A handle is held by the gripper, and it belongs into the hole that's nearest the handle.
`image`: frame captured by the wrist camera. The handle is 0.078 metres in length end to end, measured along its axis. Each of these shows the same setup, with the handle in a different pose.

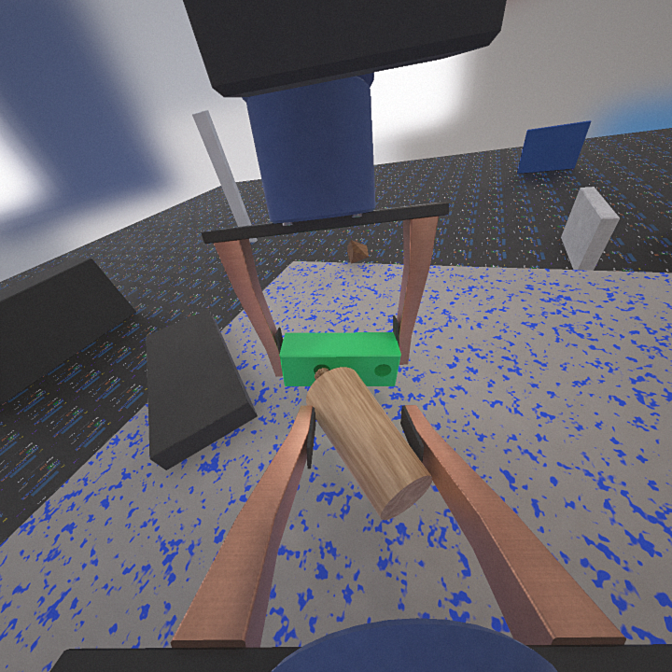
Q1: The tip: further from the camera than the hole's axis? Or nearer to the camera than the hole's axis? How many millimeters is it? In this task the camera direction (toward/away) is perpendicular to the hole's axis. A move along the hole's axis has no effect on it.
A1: 0.1 mm further
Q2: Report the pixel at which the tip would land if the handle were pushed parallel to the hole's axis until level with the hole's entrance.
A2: (321, 370)
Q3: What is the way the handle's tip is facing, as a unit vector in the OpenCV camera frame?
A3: [-0.46, -0.51, 0.73]
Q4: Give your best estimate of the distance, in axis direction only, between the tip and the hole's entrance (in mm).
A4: 2.9

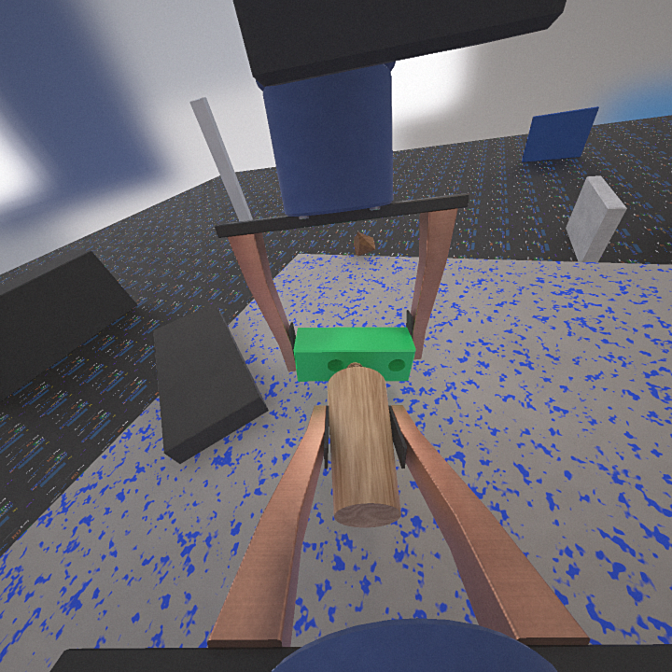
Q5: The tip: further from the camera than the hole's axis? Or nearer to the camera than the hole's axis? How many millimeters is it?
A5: 1.8 mm further
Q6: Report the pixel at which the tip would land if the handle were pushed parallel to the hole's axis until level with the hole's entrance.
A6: (354, 367)
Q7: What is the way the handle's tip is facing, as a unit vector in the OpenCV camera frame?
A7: [0.00, -0.62, 0.79]
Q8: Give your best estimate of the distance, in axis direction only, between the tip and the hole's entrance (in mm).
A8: 0.8

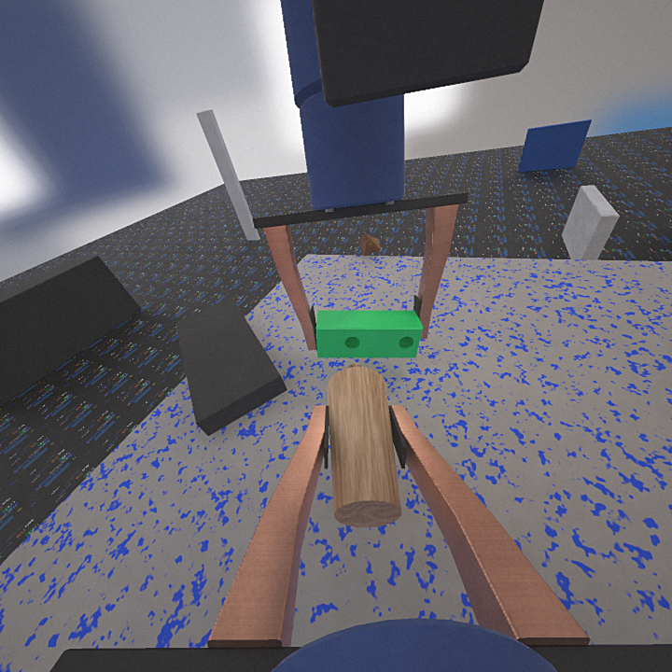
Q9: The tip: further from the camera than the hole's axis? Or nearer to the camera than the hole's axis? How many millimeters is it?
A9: 0.0 mm
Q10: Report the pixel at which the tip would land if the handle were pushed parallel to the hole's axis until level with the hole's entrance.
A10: (352, 342)
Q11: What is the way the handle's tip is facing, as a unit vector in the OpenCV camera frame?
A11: [0.00, -0.60, 0.80]
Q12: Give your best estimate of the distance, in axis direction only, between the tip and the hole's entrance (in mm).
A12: 26.1

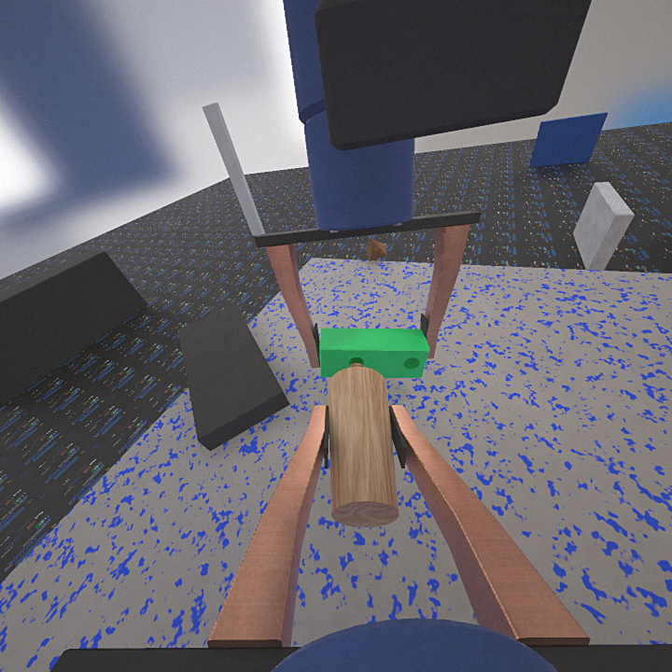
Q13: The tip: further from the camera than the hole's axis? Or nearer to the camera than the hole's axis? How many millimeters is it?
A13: 8.6 mm nearer
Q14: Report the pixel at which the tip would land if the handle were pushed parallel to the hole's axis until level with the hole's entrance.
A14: (355, 353)
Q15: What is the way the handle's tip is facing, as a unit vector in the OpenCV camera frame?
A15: [0.02, -0.60, 0.80]
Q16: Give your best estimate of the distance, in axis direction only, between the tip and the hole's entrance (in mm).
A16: 14.0

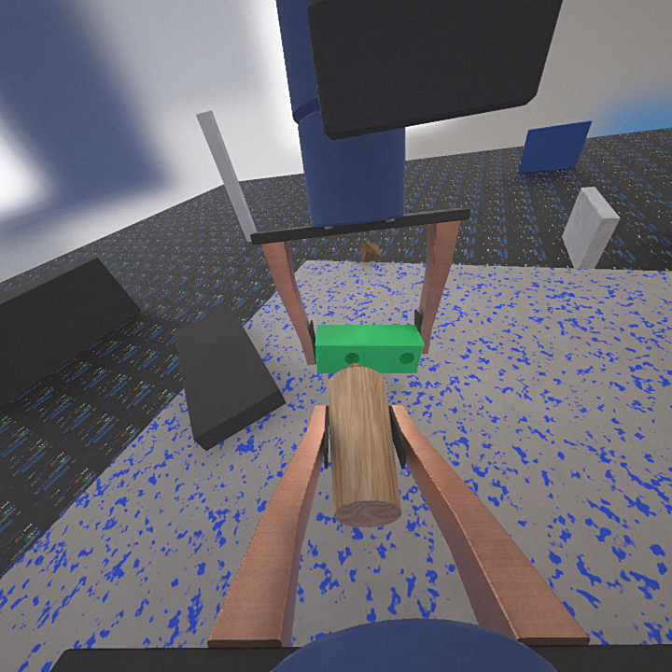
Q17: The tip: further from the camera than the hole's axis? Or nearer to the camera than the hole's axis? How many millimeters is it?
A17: 6.8 mm nearer
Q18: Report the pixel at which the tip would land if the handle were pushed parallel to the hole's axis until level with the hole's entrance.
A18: (353, 350)
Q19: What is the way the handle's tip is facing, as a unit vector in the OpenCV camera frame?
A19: [0.00, -0.60, 0.80]
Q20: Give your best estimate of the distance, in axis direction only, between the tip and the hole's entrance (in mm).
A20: 17.2

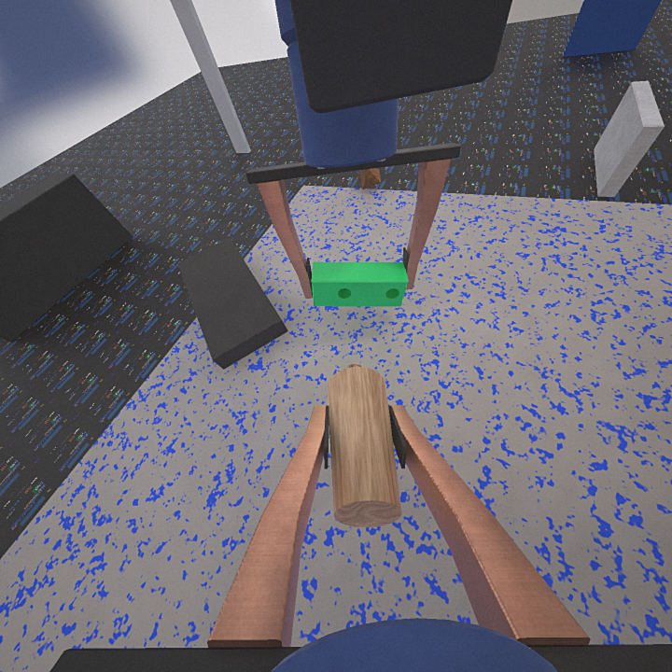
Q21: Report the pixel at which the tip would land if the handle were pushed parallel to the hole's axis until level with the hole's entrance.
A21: (351, 293)
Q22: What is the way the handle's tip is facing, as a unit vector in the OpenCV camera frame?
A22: [0.00, -0.60, 0.80]
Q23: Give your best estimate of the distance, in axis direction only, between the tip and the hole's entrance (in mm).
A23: 67.5
